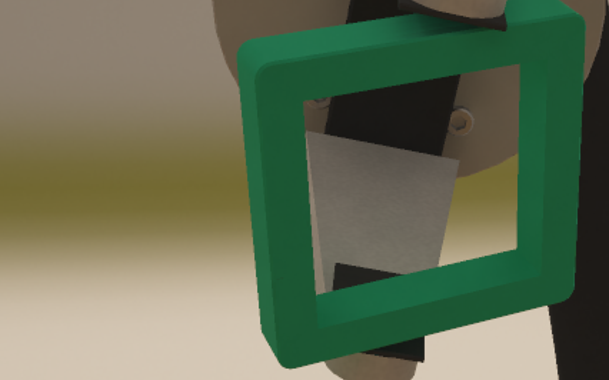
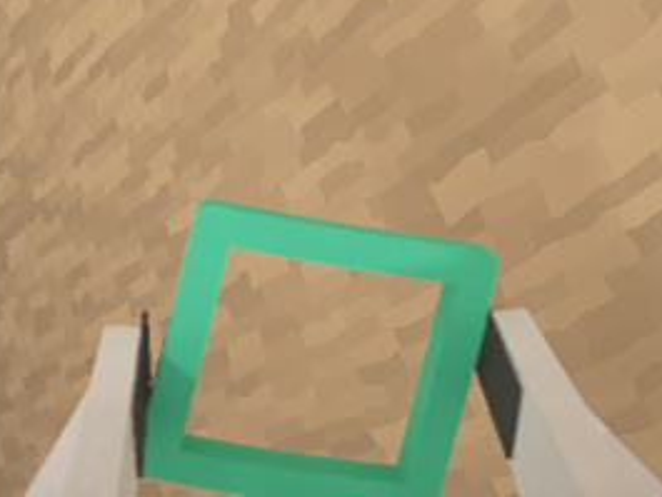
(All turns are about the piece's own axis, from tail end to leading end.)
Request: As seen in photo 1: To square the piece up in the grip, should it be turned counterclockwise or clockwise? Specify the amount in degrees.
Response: Clockwise, 13.2°
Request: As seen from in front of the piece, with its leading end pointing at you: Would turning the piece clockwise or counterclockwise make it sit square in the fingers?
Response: Clockwise
